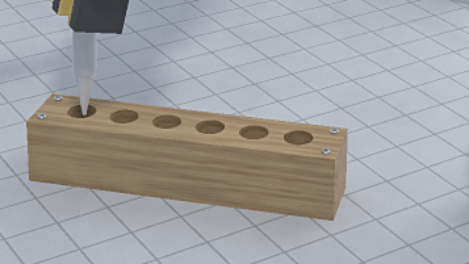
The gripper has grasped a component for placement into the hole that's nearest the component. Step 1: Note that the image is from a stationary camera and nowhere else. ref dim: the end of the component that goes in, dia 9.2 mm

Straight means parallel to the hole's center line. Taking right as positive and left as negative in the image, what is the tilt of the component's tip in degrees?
-2°
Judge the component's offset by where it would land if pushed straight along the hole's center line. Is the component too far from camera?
No
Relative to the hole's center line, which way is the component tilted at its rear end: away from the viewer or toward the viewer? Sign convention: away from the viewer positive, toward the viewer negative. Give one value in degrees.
-5
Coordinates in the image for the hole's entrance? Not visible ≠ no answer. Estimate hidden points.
x=81, y=111
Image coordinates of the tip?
x=84, y=114
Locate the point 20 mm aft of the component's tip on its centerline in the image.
x=84, y=77
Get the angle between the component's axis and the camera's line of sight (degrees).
58
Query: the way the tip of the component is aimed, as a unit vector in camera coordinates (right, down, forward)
[-0.07, 0.93, 0.36]
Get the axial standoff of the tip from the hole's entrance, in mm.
0.2
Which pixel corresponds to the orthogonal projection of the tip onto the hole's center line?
x=81, y=111
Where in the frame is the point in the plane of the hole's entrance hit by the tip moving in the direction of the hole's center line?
x=84, y=114
